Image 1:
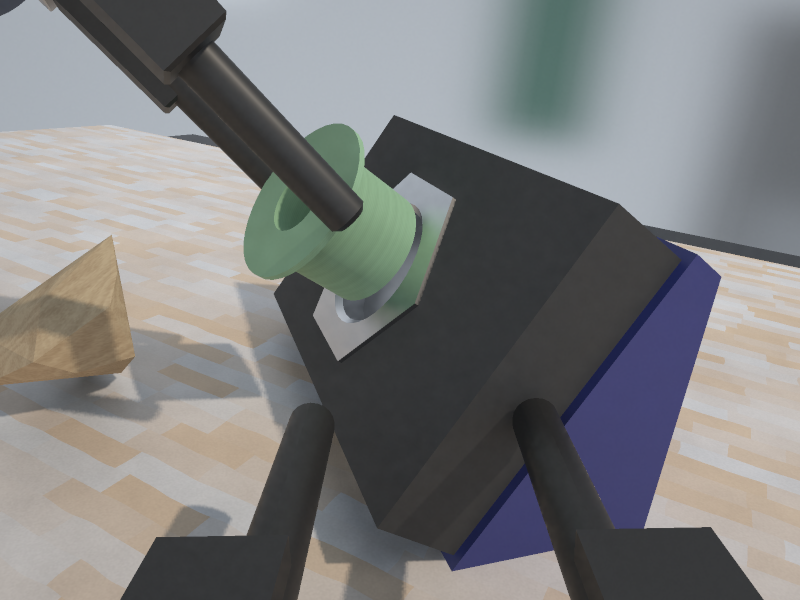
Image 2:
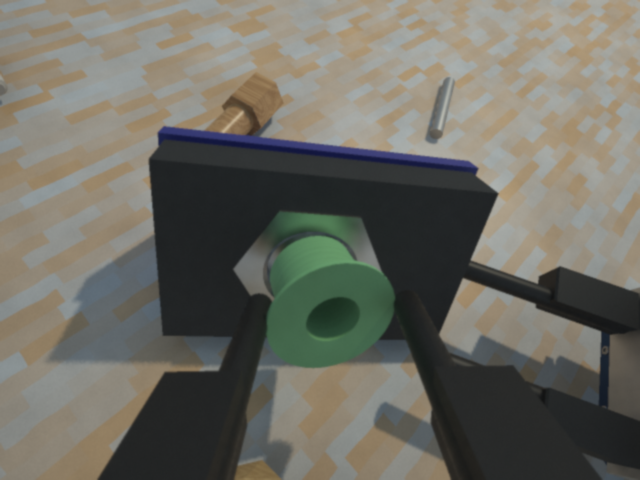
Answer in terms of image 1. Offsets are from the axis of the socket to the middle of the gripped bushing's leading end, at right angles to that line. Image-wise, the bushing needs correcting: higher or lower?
Lower
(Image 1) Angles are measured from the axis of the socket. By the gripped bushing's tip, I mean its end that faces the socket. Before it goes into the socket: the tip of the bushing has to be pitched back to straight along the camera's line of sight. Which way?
Toward the lens
